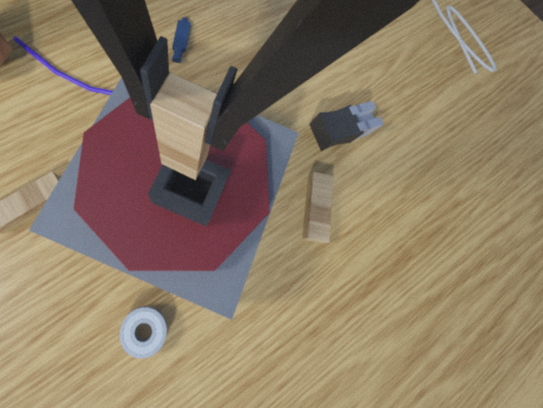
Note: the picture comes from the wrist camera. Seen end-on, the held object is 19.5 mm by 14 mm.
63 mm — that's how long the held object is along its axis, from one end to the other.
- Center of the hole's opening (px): (190, 181)
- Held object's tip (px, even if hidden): (184, 160)
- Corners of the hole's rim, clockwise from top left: (178, 160), (215, 176), (203, 204), (164, 187)
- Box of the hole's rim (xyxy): [164, 160, 215, 204]
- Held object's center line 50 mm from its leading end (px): (186, 117)
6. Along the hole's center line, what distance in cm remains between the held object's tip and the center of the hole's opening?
Unclear when looking along the axis: about 0.3 to 2.2 cm. A look from the side would settle it.
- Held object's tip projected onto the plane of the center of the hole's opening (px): (184, 171)
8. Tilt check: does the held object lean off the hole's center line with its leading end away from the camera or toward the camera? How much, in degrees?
0°
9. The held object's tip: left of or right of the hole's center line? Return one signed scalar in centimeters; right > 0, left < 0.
-0.4
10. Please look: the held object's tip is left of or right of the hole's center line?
Left
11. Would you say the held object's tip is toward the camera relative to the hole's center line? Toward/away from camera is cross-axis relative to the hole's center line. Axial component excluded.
No
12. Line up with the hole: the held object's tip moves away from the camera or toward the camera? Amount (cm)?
Toward, 0.6 cm
